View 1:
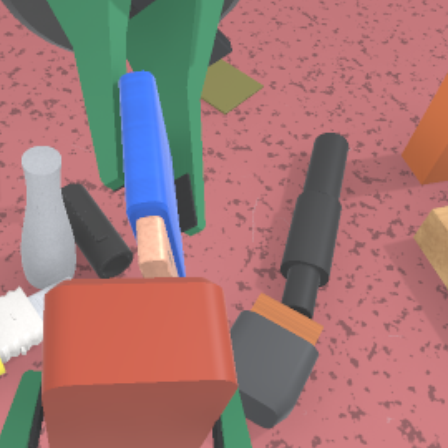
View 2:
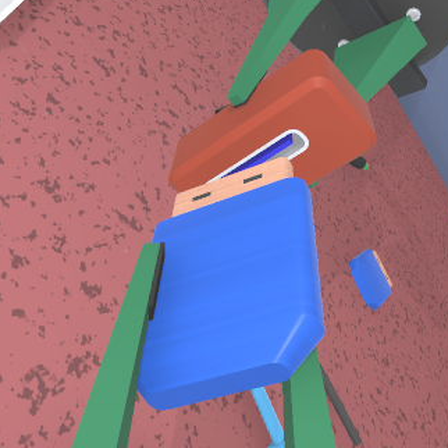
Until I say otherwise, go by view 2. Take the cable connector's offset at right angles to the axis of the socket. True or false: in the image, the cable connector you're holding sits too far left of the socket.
True
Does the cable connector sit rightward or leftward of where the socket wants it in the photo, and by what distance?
Leftward, 4.9 mm
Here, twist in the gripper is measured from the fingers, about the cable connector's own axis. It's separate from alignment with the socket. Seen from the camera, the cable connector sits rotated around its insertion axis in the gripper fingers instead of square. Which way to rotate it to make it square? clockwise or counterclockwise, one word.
clockwise
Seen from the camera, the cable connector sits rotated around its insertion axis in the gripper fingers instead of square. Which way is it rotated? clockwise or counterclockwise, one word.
counterclockwise
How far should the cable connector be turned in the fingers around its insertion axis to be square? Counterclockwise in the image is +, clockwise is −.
-30.2°
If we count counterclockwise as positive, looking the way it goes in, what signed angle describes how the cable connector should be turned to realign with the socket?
14.4°
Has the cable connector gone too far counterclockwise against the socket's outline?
No
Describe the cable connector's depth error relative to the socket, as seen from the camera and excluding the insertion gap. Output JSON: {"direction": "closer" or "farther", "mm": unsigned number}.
{"direction": "closer", "mm": 3.6}
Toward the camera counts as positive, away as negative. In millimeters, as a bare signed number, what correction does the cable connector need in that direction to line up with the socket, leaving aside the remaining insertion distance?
-3.6
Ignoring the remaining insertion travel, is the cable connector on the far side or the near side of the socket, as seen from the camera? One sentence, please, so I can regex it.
It is on the near side.
